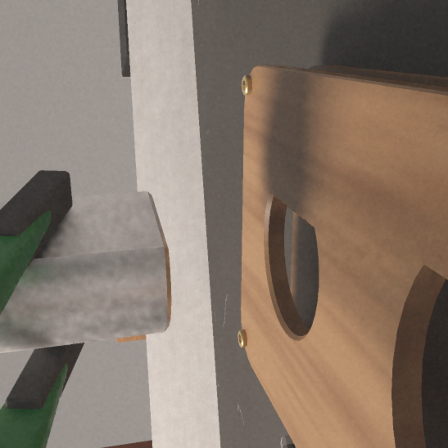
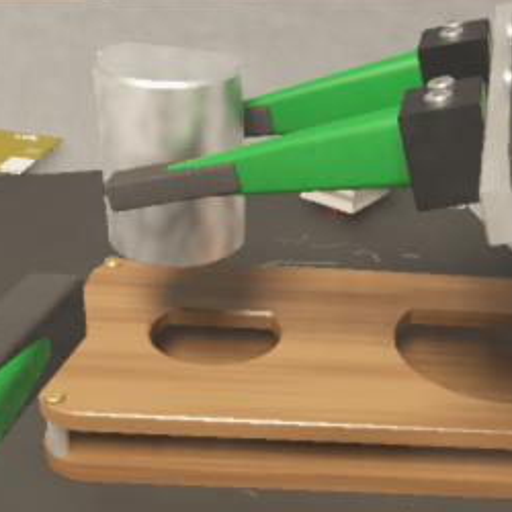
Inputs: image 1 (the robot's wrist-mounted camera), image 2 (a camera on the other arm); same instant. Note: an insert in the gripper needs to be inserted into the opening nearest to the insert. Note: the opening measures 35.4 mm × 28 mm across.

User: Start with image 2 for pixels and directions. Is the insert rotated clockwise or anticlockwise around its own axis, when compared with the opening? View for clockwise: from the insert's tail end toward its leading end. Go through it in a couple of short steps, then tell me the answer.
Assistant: Across its leading end, its midline runs from (118, 230) to (238, 246)
Matched to the opening, that would run from (115, 234) to (240, 241)
So it's rolled about 10° clockwise
So: clockwise
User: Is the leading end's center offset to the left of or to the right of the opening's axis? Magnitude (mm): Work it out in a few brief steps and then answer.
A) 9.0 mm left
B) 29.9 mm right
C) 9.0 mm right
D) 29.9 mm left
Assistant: Leading end at (178, 238), opening at (215, 329)
Gap along the axis ≈ 27.0 mm
Pushed straight in, it lands at (182, 329)
Its miss has a component of 33.8 px to the left
Scale that way ≈ 3.74 px/mm
Offset = 33.8 / 3.74 = 9.0 mm
So: A
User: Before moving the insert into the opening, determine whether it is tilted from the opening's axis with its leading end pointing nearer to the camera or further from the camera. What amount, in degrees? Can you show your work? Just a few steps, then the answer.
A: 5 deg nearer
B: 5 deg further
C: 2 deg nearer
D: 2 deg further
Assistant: If it were straight, the insert would be seen about 65° from end-on
It's seen about 63° from end-on
Its tail end leans 65 - 63 = 2° nearer to the camera, so its leading end points further from the camera
So: D
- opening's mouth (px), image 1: (287, 256)
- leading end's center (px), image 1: (160, 255)
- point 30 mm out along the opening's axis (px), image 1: (152, 266)
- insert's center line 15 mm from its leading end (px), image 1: (91, 261)
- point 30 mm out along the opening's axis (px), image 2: (213, 228)
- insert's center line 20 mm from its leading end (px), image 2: (174, 164)
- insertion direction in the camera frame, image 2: [-0.07, 0.83, 0.55]
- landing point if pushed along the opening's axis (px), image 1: (275, 246)
